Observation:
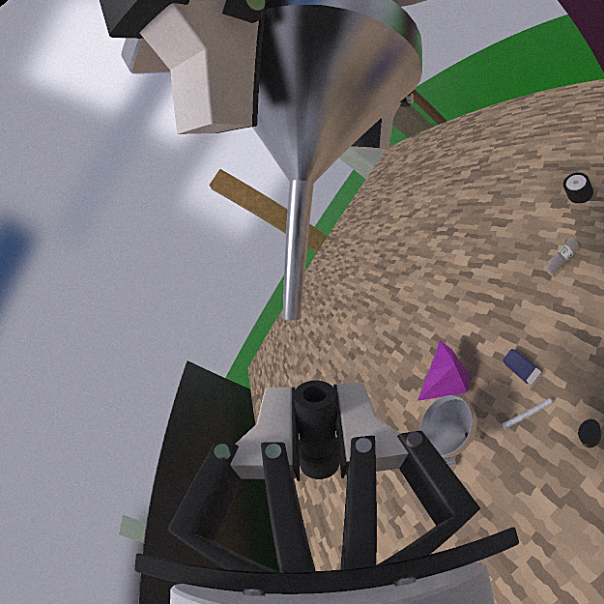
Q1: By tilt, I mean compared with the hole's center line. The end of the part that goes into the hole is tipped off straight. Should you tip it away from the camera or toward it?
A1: away

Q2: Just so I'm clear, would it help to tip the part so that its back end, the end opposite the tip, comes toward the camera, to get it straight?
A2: Yes

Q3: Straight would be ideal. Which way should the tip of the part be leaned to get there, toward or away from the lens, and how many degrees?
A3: Away from the lens, 10°

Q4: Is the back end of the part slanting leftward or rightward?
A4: It slants rightward.

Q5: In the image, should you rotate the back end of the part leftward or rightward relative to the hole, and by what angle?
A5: Leftward, 8°

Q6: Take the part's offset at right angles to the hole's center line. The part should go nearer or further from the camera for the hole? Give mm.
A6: Nearer, 3.9 mm.

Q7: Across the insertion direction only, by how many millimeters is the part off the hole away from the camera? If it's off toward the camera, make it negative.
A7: +3.9 mm

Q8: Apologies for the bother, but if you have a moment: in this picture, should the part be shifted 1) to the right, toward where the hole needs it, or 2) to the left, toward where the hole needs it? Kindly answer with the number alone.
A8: 1

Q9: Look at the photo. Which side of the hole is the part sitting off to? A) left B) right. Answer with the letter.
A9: A
